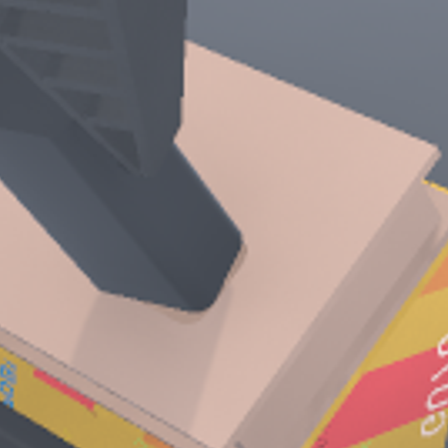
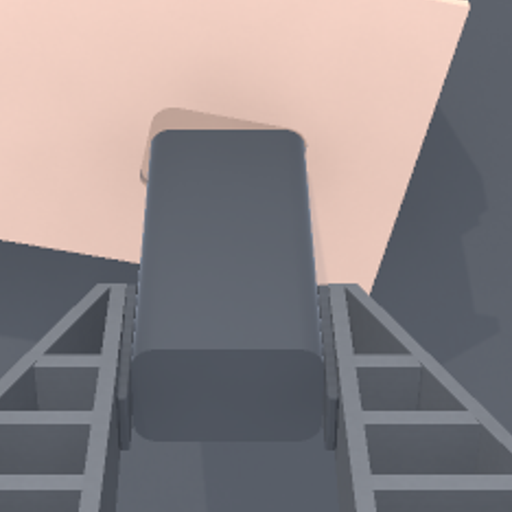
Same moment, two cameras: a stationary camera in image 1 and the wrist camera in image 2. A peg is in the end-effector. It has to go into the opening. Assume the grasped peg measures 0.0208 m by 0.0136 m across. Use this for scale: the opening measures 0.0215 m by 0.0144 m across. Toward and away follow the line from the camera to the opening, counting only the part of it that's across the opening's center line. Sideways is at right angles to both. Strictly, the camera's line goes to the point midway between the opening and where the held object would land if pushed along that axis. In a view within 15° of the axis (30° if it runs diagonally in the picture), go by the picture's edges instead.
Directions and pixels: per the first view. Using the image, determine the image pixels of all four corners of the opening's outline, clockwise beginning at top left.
(146, 192), (255, 246), (194, 331), (87, 274)
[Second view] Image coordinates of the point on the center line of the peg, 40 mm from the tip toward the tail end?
(227, 385)
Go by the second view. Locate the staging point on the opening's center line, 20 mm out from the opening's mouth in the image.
(222, 255)
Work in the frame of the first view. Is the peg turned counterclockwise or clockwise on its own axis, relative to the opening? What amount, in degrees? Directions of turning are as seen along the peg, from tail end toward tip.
Counterclockwise, 12 degrees
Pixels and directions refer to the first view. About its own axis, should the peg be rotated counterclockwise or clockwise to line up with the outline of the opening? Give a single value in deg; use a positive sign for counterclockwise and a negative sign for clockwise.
-12
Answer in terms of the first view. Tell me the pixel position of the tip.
(167, 259)
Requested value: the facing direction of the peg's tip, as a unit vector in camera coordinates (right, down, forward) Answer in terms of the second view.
[0.00, -0.49, 0.87]
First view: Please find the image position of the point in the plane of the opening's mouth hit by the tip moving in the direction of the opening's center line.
(171, 265)
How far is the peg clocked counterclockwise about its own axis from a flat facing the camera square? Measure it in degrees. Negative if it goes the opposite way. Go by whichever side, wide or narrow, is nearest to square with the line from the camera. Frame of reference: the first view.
30
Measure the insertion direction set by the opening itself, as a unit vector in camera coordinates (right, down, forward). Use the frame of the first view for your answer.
[0.41, 0.34, 0.85]
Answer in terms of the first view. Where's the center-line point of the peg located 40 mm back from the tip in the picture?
(26, 87)
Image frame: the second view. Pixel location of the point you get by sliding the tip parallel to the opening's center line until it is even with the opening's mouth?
(227, 165)
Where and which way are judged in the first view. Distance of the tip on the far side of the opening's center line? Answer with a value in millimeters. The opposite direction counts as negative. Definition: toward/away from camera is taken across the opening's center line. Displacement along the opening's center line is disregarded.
-1
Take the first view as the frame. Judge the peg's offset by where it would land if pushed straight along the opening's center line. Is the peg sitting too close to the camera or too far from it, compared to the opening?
Too close
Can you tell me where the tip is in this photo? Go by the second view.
(227, 171)
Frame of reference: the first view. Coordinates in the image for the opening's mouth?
(170, 260)
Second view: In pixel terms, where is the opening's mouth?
(222, 161)
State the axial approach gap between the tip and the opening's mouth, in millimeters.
1 mm
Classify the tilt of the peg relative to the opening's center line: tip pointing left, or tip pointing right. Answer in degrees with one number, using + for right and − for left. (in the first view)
0
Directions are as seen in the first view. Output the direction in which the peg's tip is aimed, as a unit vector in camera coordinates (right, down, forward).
[0.41, 0.34, 0.85]
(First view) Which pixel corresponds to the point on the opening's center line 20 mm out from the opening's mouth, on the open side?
(104, 180)
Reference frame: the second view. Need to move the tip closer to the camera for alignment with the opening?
Yes
